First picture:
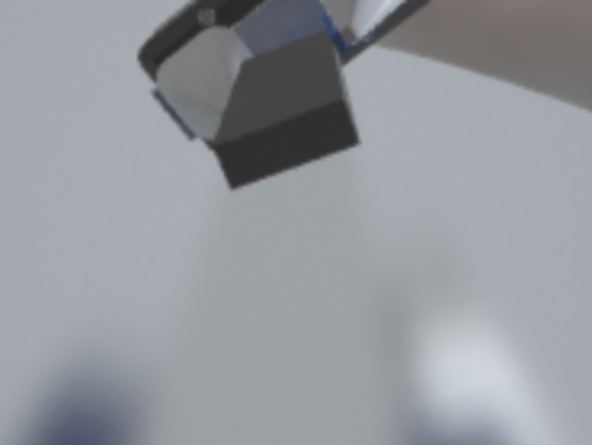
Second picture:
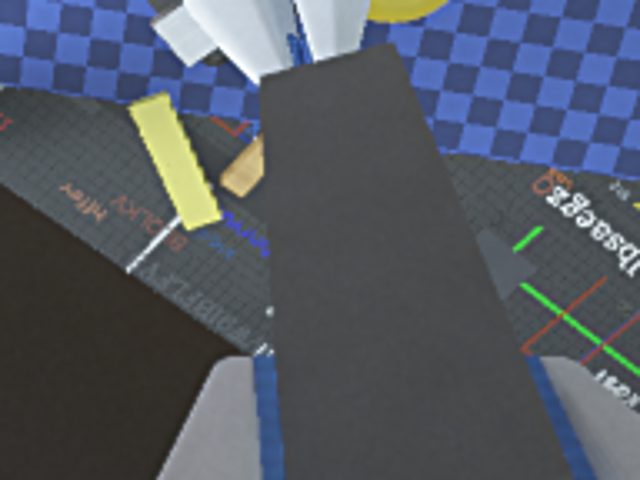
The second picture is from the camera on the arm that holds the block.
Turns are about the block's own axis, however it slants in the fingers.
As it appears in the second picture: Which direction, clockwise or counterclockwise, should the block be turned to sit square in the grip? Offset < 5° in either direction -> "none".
clockwise
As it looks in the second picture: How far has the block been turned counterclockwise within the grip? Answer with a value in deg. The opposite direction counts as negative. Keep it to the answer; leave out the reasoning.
17
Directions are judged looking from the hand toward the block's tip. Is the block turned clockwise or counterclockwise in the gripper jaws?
counterclockwise
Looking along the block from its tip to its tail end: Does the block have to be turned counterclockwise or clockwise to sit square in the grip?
counterclockwise
